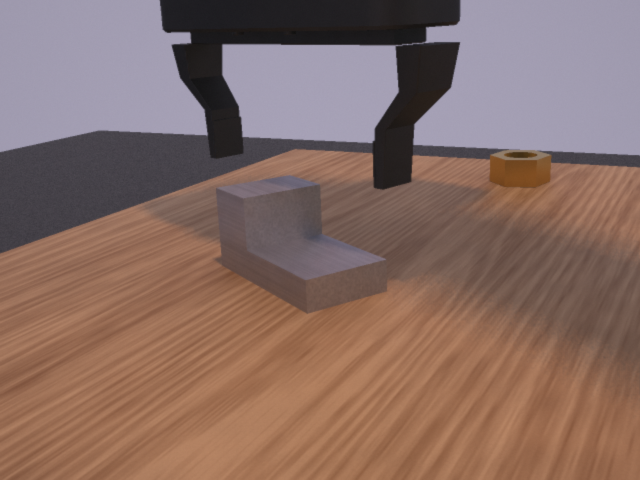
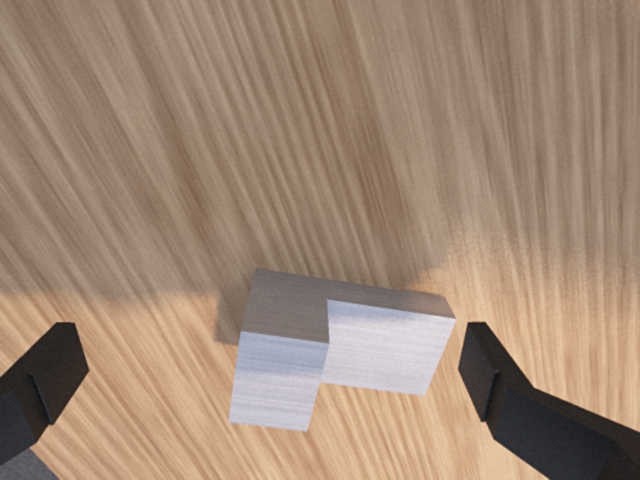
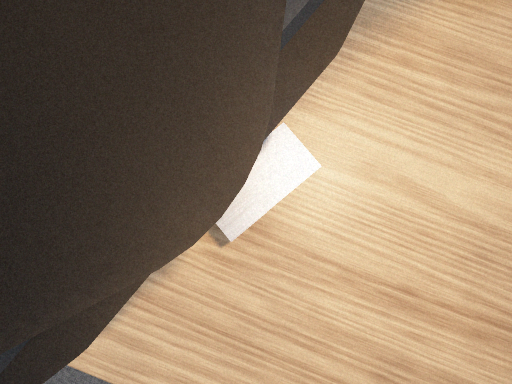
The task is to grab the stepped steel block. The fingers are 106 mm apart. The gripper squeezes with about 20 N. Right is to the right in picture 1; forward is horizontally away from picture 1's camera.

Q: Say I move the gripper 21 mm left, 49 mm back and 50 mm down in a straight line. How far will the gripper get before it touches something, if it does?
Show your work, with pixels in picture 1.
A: Path of the gripper's tip: [300, 168] to [253, 313]
Height above the table: 41 mm to -9 mm
After 61 mm, a finger hits the table at [368, 313].
Answer: About 61 mm
